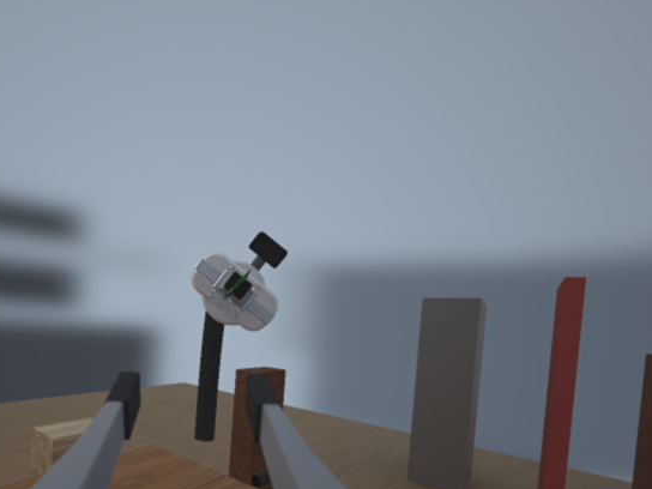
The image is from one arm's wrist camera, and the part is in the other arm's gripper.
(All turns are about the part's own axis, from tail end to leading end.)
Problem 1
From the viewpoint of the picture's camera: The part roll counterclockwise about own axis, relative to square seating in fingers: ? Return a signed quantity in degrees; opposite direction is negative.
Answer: -5.5
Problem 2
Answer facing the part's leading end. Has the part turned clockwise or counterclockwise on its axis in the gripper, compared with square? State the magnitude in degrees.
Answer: Clockwise, 5.5°
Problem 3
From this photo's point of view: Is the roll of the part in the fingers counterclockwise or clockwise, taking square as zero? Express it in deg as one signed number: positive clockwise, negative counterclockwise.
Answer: 5.5
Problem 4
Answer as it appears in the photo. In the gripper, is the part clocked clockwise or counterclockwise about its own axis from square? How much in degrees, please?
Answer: Clockwise, 5.5°
